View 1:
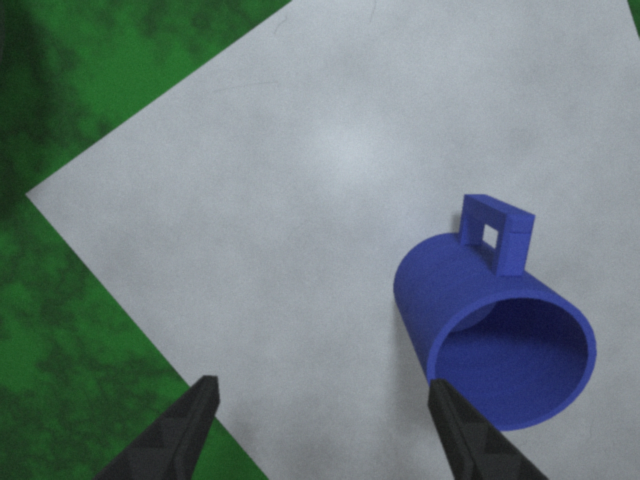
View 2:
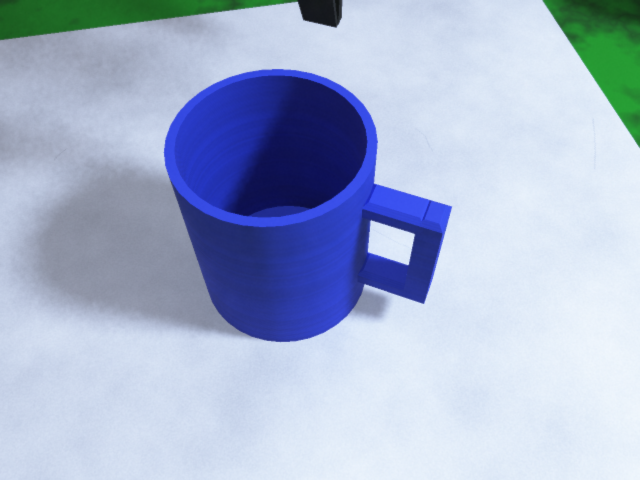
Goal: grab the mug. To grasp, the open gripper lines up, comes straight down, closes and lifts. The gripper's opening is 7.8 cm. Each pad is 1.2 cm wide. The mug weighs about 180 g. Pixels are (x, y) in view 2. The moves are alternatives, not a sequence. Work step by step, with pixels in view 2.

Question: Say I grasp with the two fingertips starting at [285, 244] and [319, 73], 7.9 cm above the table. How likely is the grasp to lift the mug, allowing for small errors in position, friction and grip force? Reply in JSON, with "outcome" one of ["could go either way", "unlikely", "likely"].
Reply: Way in: clear.
The fingers overlap it by 0.4 cm from their tips.
Width at the pads: 6.9 cm
Once gripped, the pads press on it about 10° from head-on.
Weight: about 180 g
Center of mass: [294, 226], 1.0 cm horizontally from the middle of where it's gripped
The pads can hold that.
Answer: {"outcome": "likely"}

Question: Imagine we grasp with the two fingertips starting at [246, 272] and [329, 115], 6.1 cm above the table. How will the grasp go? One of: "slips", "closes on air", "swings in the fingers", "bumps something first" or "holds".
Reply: Way in: clear.
The fingers overlap it by 2.2 cm from their tips.
Width at the pads: 7.0 cm
Once gripped, the pads press on it head-on.
Weight: about 180 g
Center of mass: [294, 226], 0.2 cm horizontally from the middle of where it's gripped
The pads can hold that.
Answer: holds

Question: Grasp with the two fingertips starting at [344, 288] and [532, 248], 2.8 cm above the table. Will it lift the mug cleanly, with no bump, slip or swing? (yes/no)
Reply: Way in: a finger hits the mug at [345, 201].
Answer: no

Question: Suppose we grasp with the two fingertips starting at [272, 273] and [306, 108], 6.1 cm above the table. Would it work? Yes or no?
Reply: Way in: clear.
The fingers overlap it by 2.2 cm from their tips.
Width at the pads: 7.0 cm
Once gripped, the pads press on it head-on.
Weight: about 180 g
Center of mass: [294, 226], 0.0 cm horizontally from the middle of where it's gripped
The pads can hold that.
Answer: Yes

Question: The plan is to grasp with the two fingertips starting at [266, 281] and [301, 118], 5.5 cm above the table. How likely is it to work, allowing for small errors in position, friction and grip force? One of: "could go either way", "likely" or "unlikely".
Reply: Way in: clear.
The fingers overlap it by 2.8 cm from their tips.
Width at the pads: 7.1 cm
Once gripped, the pads press on it head-on.
Weight: about 180 g
Center of mass: [294, 226], 0.3 cm horizontally from the middle of where it's gripped
The pads can hold that.
Answer: likely

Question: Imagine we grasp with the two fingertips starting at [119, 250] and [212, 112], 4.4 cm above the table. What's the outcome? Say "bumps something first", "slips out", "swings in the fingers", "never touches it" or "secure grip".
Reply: Way in: clear.
Between the pads: nothing. They close 0.7 cm to the side of it.
Answer: never touches it

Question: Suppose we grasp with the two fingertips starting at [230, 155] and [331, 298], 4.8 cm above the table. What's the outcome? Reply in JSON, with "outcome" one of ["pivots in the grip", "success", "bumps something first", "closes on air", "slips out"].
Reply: Way in: a finger hits the mug at [201, 93].
Answer: {"outcome": "bumps something first"}

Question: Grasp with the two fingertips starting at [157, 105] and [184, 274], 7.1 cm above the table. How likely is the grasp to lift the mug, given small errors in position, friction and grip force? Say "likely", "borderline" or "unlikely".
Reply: Way in: clear.
The fingers overlap it by 1.2 cm from their tips.
They meet a corner or a slope.
That's too steep for friction to hold.
Answer: unlikely
